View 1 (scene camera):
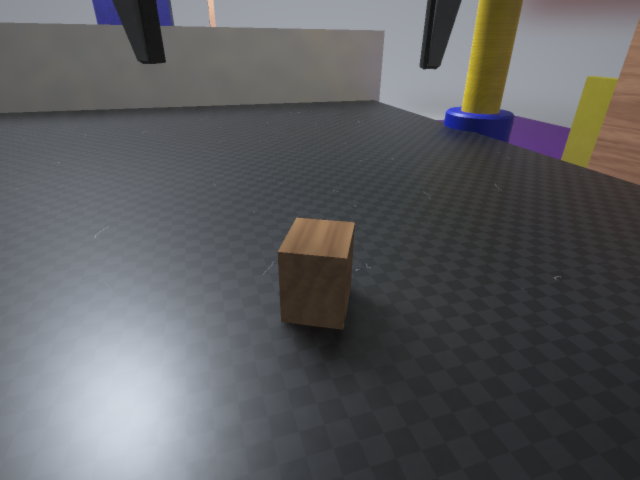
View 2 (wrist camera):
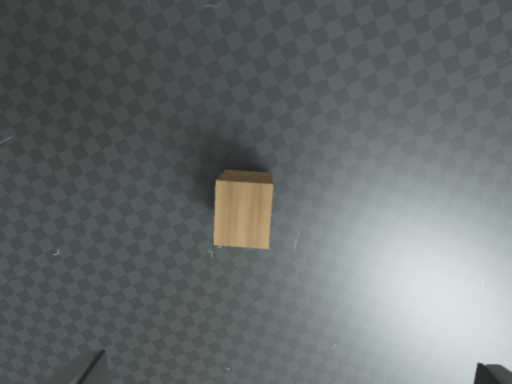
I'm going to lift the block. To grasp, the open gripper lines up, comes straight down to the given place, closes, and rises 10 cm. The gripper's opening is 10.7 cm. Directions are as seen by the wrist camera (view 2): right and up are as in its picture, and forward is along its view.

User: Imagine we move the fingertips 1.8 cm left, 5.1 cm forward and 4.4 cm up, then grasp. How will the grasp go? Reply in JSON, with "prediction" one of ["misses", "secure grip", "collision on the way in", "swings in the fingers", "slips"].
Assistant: {"prediction": "misses"}

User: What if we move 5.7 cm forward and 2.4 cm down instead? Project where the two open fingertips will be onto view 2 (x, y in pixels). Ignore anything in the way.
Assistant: [164, 349] and [388, 357]

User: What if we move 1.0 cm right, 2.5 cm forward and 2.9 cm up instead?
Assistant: [165, 251] and [451, 258]

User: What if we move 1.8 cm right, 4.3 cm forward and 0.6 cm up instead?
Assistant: [196, 297] and [446, 304]

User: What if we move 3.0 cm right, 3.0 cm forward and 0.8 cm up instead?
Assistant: [219, 302] and [496, 310]

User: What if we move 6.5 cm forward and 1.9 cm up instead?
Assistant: [168, 257] and [381, 262]

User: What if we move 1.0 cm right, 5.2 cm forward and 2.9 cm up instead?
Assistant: [181, 242] and [414, 247]
